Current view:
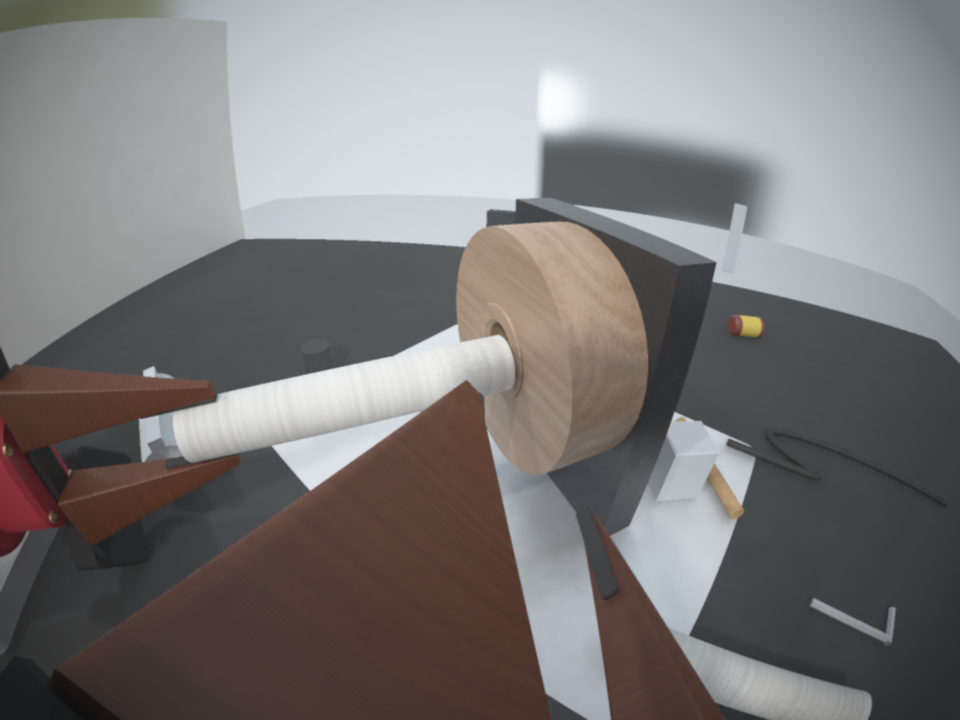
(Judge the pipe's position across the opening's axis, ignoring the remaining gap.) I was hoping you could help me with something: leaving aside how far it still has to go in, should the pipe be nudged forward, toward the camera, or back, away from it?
back

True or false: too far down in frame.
True

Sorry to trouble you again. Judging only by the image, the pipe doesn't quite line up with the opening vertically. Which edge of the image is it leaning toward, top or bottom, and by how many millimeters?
Bottom, 4.5 mm

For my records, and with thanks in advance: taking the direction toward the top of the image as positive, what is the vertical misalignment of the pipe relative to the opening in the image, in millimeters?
-4.5 mm
